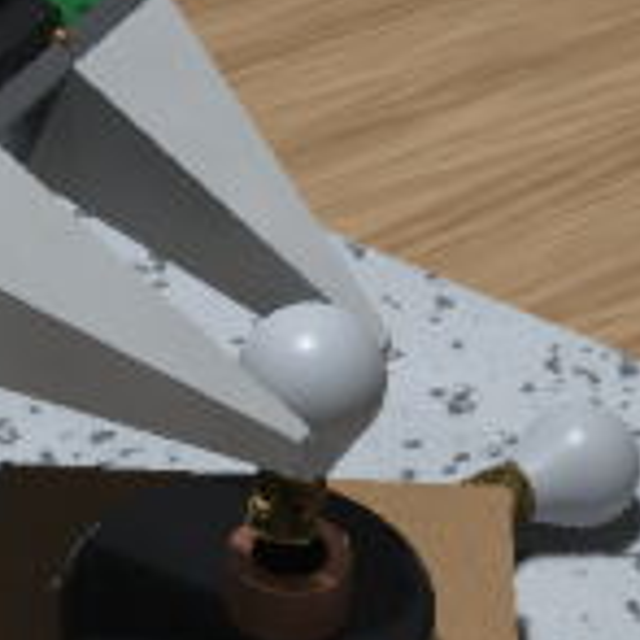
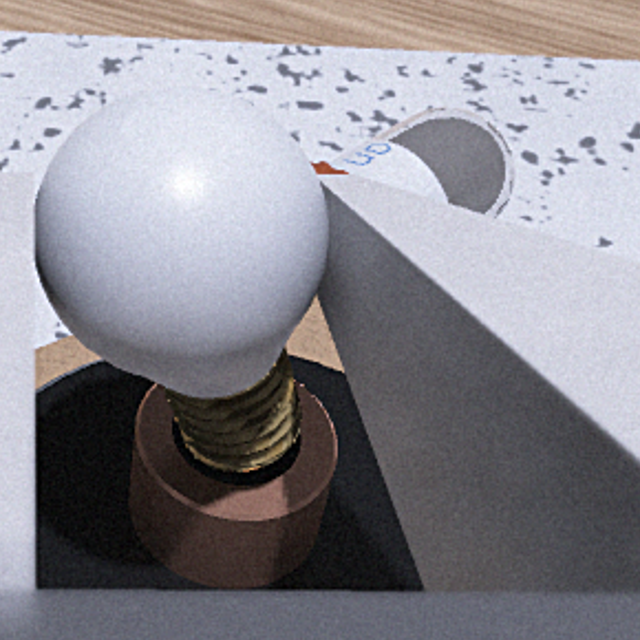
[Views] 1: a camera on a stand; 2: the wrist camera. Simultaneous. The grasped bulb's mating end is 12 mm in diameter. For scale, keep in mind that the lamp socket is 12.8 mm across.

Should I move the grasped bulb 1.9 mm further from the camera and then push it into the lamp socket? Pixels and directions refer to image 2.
No. Tilt the grasped bulb's top 17.2 deg to the right and 5.6 deg further from the camera, pivoting on its leading end. Then make that move, and slide it straight in.
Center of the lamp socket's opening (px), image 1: [290, 551]
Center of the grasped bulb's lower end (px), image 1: [281, 528]
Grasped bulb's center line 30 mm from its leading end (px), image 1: [314, 359]
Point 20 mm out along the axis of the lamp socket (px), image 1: [296, 457]
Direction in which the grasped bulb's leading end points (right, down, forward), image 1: [-0.17, 0.90, 0.39]
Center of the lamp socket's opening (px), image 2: [236, 432]
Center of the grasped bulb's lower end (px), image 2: [242, 422]
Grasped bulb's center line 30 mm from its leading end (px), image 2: [168, 203]
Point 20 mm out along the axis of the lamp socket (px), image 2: [261, 291]
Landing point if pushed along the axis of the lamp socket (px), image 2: [237, 448]
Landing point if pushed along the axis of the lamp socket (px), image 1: [280, 546]
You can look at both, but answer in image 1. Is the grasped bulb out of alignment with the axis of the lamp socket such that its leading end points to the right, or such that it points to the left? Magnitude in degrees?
Left, 7.2 deg
